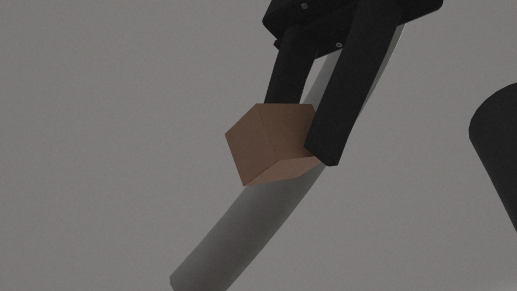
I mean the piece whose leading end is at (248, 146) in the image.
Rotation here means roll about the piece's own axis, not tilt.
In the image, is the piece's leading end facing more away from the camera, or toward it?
Toward

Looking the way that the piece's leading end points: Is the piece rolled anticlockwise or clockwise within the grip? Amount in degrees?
20° clockwise

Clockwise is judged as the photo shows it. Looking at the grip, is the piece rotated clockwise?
No

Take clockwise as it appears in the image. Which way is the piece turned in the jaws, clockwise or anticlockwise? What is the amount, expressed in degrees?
20° anticlockwise
